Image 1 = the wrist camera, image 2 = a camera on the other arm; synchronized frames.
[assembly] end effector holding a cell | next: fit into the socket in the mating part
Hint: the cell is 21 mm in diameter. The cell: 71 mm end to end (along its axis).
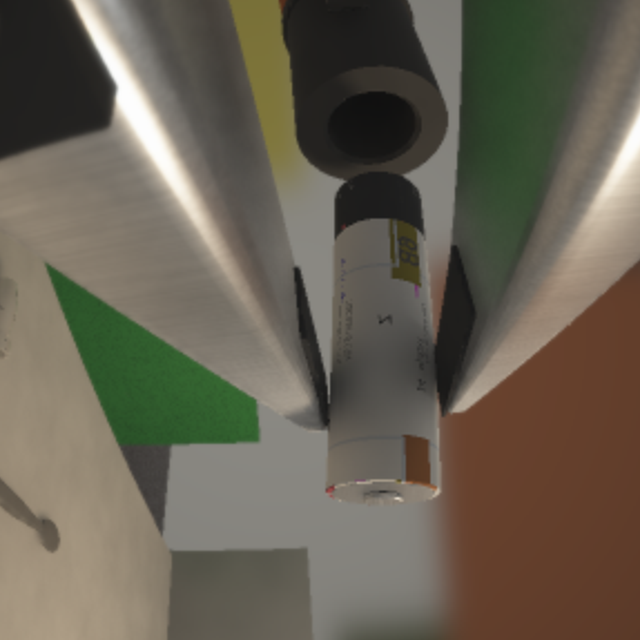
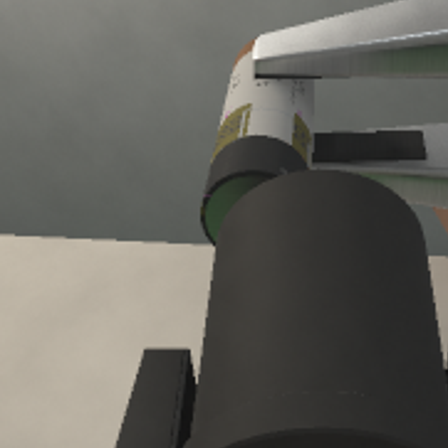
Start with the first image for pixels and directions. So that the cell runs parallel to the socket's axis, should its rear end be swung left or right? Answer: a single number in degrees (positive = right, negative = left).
6

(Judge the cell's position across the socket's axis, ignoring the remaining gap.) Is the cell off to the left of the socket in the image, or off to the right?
It's off to the left.

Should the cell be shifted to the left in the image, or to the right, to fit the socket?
It should be shifted to the right.

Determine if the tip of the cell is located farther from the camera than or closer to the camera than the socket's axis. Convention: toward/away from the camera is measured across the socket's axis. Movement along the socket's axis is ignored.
Farther
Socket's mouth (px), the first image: [372, 129]
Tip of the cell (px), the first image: [377, 200]
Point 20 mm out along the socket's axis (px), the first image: [385, 188]
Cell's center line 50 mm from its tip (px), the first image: [383, 394]
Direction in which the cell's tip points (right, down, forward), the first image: [0.07, -0.87, 0.48]
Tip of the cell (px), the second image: [254, 220]
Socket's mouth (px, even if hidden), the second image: [320, 256]
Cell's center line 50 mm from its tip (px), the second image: [269, 107]
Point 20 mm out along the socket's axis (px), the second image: [319, 190]
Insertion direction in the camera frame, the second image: [-0.02, 0.71, -0.70]
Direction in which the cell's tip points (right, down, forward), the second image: [-0.04, 0.63, -0.77]
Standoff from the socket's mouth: 12.4 mm
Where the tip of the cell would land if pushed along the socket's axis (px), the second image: [251, 262]
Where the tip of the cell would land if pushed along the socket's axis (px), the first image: [371, 165]

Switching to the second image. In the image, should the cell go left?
No

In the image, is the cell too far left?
Yes

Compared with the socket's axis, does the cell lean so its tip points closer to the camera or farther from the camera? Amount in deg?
Closer, 6°

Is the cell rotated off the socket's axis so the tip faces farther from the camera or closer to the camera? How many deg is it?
Closer, 6°
